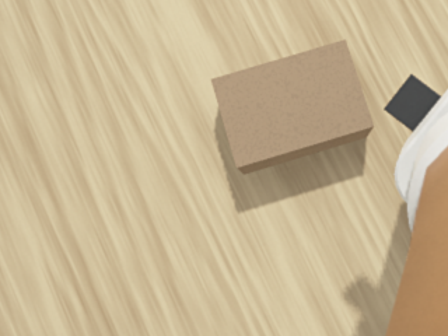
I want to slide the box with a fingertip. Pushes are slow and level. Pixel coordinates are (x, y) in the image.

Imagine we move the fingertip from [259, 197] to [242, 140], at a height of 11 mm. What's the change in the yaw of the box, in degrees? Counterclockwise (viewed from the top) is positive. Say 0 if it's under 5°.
-26
